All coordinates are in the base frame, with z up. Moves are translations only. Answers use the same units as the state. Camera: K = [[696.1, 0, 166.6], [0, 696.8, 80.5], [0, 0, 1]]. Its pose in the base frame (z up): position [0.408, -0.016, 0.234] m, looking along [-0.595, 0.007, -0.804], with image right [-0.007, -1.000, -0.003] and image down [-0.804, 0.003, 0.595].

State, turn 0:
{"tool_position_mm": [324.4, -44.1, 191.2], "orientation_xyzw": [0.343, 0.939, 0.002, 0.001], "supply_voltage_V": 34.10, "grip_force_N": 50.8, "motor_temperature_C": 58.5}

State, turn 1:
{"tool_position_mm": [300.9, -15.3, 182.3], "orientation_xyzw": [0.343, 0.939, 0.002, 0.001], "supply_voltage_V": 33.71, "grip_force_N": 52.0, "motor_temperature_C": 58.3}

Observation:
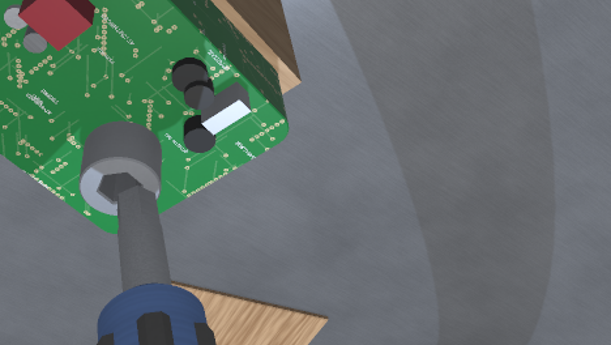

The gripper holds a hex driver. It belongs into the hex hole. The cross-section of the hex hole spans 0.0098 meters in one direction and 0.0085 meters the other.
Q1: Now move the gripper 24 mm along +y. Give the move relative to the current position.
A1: [0.0, 24.0, 0.0]
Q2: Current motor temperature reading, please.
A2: 58.3 C
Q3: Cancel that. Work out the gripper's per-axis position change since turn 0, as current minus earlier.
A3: [-23.5, 28.8, -8.9]
